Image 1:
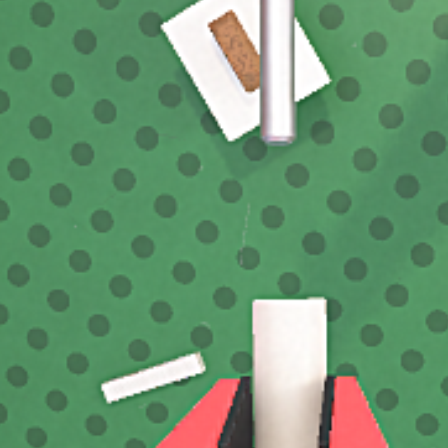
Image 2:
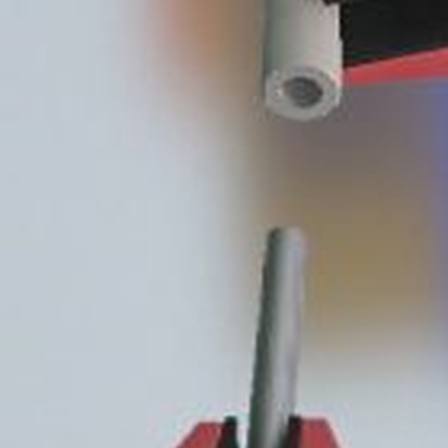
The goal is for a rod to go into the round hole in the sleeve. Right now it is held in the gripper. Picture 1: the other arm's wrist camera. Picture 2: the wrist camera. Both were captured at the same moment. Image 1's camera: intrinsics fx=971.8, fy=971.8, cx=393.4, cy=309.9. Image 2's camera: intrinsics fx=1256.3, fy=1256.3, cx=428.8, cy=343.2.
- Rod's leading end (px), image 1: (278, 143)
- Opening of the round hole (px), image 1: (289, 299)
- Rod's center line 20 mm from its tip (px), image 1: (277, 36)
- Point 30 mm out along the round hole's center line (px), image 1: (287, 135)
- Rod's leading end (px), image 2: (287, 234)
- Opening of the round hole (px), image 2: (300, 93)
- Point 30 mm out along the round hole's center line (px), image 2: (299, 232)
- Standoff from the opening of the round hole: 28.8 mm
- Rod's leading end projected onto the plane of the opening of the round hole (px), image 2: (289, 101)
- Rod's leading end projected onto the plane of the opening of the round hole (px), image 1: (280, 299)
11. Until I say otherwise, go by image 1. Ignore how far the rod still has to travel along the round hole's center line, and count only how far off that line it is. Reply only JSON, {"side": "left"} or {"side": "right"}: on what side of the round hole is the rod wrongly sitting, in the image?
{"side": "left"}
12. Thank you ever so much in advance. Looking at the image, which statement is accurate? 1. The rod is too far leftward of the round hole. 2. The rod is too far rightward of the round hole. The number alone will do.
1
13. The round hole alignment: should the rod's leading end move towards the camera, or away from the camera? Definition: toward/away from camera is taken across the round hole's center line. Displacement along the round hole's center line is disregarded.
Towards
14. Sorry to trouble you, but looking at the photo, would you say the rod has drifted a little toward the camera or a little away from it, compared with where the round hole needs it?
away
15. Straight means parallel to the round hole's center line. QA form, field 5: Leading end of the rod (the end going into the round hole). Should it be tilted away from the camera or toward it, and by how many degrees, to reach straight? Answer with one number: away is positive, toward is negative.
3°
